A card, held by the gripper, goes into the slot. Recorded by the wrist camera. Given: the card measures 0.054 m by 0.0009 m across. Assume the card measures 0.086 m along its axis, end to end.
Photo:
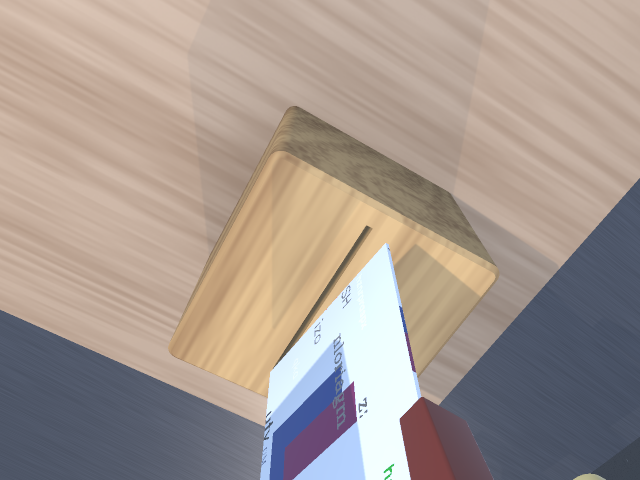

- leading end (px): (324, 313)
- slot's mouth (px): (319, 303)
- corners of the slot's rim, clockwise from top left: (365, 226), (372, 229), (278, 370), (273, 367)
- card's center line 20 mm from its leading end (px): (325, 369)
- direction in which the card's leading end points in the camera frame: [-0.01, -0.54, 0.84]
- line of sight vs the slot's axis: 31.7°
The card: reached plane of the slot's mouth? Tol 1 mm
no
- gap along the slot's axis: 10 mm
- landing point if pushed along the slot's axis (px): (324, 293)
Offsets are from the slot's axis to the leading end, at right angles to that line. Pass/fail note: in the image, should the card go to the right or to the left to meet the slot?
To the left
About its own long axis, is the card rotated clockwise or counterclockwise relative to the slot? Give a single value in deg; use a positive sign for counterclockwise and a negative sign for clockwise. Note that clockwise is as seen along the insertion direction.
-4.9
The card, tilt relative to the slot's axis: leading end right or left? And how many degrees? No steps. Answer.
1.3° left
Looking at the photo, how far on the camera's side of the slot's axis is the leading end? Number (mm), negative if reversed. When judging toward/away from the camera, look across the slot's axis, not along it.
3
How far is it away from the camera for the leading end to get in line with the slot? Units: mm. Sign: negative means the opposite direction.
3
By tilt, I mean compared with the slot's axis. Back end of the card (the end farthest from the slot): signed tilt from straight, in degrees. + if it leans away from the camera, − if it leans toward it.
8.2°
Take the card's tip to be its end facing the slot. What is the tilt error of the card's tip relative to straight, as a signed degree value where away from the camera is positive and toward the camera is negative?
-8.2°
